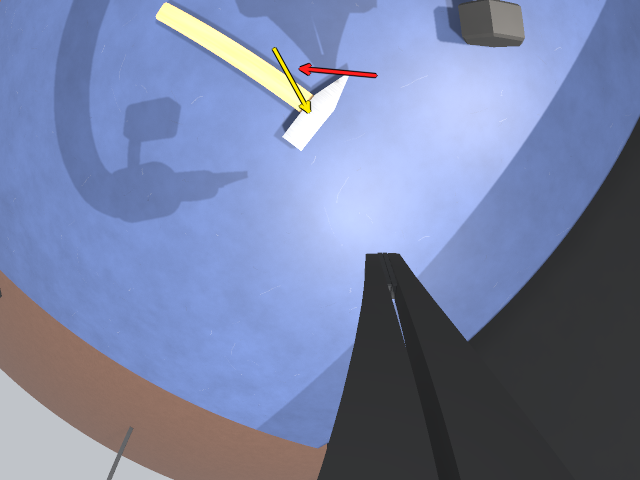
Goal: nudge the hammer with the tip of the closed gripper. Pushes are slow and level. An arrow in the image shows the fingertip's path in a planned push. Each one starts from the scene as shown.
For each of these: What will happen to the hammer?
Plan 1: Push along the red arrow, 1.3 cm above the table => It slides, and turns counterclockwise by about 45° (seen from above).
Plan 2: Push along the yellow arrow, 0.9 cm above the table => It slides, and turns counterclockwise by about 25° (seen from above).
